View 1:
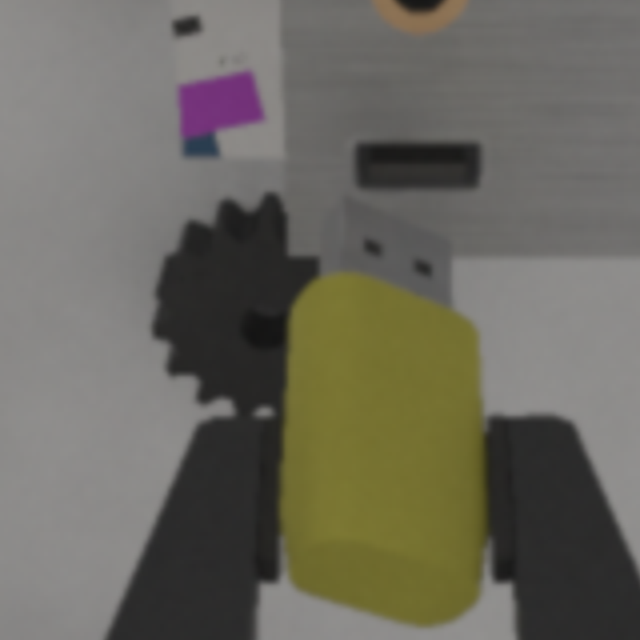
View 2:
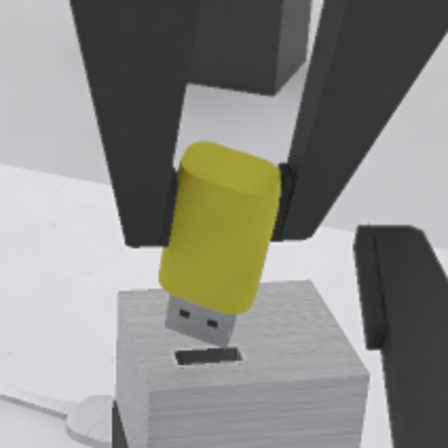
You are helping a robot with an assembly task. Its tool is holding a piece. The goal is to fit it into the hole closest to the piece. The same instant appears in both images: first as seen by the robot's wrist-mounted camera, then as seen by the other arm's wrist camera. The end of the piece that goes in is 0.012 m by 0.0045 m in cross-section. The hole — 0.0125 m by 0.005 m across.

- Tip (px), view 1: (386,229)
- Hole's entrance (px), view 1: (418,165)
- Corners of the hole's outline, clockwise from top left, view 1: (354,141), (482,141), (480,189), (355,188)
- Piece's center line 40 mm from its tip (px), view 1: (385,585)
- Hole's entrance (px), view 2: (208,356)
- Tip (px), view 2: (198,330)
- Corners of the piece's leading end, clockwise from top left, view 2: (172,310), (233,332), (225,350), (163,327)
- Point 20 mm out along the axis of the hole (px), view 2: (214,262)
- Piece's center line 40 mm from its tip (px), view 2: (230,167)
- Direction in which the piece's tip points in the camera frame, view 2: [-0.10, 0.69, 0.71]
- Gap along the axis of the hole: 7.9 mm
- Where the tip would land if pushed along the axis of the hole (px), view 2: (196,366)
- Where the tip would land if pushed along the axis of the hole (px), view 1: (387,196)
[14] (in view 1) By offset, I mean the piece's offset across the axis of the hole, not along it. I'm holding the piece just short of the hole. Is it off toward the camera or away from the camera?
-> It's off away from the camera.
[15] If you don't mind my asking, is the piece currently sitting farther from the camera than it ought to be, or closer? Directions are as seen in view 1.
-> farther
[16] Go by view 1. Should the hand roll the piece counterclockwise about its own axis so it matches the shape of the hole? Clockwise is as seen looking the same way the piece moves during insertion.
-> Yes
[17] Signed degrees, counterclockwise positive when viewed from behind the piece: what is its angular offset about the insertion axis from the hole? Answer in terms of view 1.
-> -30.1
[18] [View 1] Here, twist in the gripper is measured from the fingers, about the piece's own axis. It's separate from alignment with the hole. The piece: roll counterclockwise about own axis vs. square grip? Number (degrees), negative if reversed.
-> -30.0
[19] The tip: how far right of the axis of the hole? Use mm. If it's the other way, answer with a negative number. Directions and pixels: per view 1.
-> -3.0
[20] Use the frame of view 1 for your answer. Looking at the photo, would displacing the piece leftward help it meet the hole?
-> No
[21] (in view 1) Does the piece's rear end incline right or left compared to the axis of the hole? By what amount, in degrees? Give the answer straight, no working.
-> Right, 0.3°
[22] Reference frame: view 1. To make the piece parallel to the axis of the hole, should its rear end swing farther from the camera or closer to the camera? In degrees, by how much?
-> Closer, 19.4°
